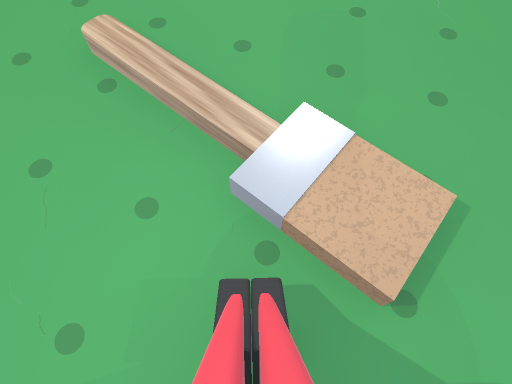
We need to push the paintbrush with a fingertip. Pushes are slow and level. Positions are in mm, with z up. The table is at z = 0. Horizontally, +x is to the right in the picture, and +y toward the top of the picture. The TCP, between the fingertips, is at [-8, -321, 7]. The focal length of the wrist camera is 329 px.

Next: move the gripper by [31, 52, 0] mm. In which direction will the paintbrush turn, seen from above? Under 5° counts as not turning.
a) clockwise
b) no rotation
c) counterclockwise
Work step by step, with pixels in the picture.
The push goes from [250, 297] to [327, 166].
In the picture, it goes mostly up.
The center of mass is at [264, 144].
The push's line passes right of the center of mass.
Pushing up, right of the center of mass, turns it counterclockwise.
Answer: c
